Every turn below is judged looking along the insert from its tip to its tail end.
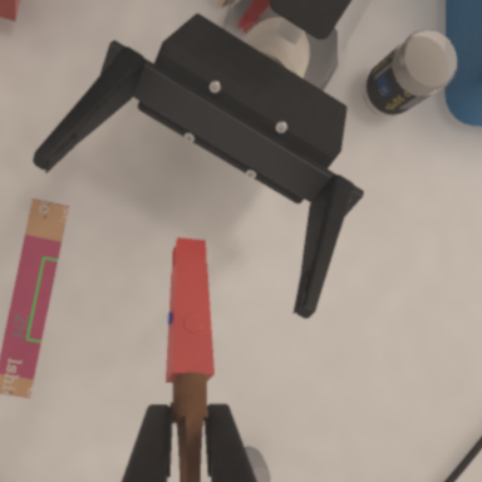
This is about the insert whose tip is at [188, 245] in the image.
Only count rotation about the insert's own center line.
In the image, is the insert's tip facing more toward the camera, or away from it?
away
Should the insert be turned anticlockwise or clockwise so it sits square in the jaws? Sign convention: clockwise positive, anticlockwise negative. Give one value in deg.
11.7
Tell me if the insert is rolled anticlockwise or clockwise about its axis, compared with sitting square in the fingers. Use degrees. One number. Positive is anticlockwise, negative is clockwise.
11.7
